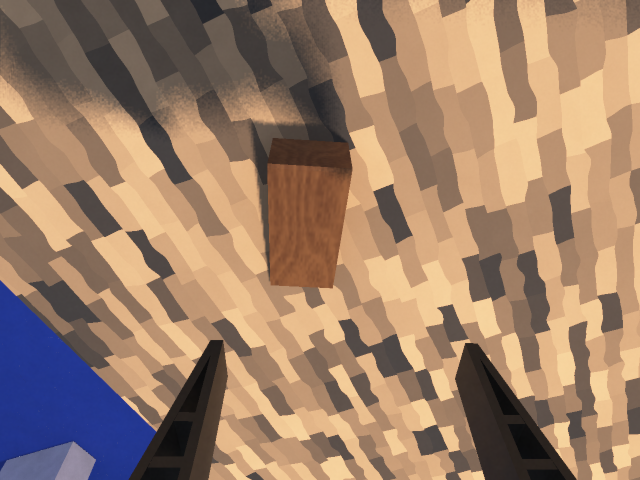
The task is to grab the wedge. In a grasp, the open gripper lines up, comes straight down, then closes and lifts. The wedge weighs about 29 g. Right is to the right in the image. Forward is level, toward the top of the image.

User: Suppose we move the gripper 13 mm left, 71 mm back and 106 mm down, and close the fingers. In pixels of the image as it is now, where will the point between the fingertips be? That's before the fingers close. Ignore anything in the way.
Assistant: (307, 302)

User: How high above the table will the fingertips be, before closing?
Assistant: 8 mm

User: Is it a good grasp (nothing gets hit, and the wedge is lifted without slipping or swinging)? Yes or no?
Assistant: No
